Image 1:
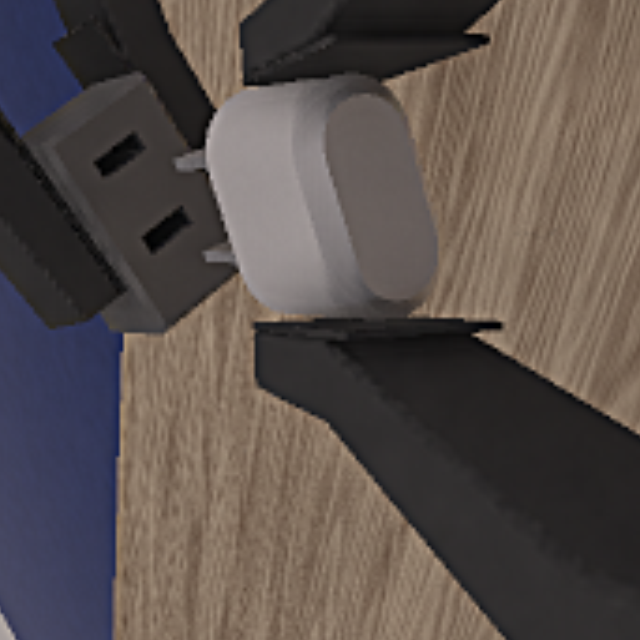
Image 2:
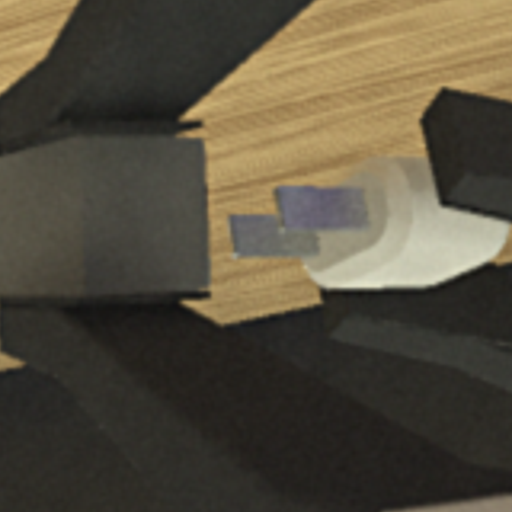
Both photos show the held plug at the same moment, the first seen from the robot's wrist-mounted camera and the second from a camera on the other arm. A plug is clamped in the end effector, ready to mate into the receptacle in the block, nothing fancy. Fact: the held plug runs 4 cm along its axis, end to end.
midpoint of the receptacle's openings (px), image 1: (143, 193)
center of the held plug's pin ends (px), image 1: (209, 203)
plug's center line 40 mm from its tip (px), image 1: (382, 198)
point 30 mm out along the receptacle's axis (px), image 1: (250, 181)
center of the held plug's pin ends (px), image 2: (252, 222)
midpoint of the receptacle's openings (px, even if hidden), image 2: (160, 224)
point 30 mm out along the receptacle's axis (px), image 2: (340, 220)
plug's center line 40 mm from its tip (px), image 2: (461, 223)
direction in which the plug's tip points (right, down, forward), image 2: [-0.92, 0.01, -0.39]
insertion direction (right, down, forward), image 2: [-0.93, 0.03, -0.37]
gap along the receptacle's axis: 16 mm
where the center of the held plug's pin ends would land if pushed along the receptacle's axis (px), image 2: (151, 225)
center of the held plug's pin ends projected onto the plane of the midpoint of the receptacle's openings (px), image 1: (153, 207)
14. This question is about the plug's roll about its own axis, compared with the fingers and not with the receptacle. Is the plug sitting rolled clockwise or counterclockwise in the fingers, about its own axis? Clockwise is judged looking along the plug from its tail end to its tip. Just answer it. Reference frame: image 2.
counterclockwise
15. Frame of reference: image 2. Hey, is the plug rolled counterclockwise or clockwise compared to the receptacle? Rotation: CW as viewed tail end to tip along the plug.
clockwise
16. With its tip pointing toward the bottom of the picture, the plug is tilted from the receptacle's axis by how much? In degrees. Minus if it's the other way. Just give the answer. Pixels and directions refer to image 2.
-1.2
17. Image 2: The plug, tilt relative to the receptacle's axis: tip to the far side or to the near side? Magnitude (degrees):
near side, 1.1°
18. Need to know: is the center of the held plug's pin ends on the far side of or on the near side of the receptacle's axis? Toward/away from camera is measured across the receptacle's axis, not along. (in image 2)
far side
